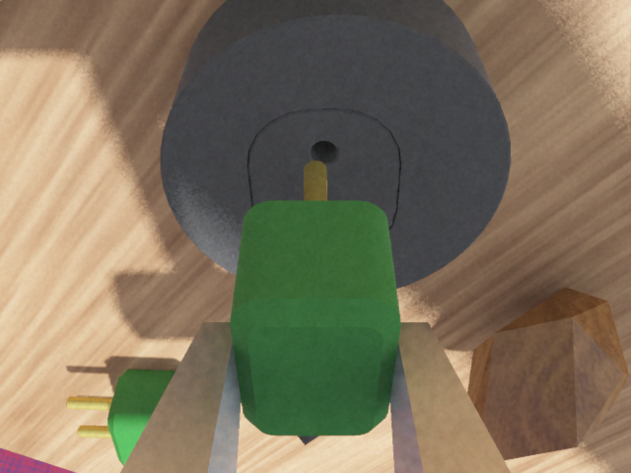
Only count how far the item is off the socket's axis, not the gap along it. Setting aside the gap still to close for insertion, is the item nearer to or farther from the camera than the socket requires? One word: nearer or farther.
nearer
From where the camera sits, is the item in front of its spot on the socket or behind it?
in front
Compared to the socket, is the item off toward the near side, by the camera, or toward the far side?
Toward the near side, 1 mm.
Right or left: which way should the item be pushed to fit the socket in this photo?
It should be pushed to the right.
